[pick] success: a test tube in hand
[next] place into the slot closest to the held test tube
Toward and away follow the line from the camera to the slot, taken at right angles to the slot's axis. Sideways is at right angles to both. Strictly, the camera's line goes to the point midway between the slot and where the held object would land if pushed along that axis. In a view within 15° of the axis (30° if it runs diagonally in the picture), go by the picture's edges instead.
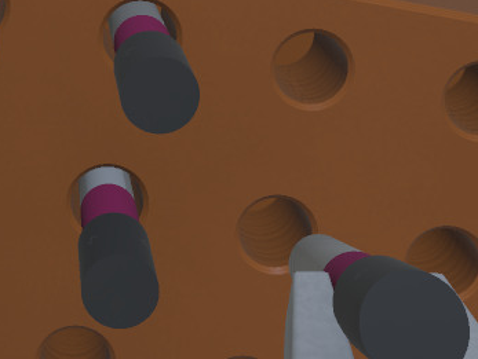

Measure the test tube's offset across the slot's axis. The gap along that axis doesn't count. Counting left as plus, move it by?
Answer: 3 mm
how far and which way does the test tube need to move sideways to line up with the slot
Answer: 3 mm left
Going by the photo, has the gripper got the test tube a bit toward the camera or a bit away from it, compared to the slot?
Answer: A bit toward the camera, 3 mm.
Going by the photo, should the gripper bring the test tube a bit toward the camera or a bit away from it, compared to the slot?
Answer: A bit away from the camera, 3 mm.
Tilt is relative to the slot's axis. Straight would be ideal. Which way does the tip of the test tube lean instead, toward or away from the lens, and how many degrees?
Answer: Away from the lens, 19°
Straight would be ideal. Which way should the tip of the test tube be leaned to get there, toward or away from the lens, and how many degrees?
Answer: Toward the lens, 19°
